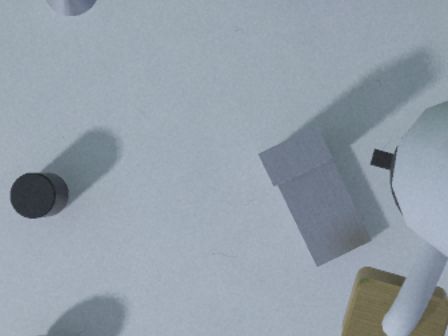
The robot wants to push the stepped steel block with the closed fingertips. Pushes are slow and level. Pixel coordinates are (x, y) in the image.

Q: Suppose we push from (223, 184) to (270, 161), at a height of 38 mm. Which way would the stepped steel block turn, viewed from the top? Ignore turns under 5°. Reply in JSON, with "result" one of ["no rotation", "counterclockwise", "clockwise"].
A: {"result": "clockwise"}
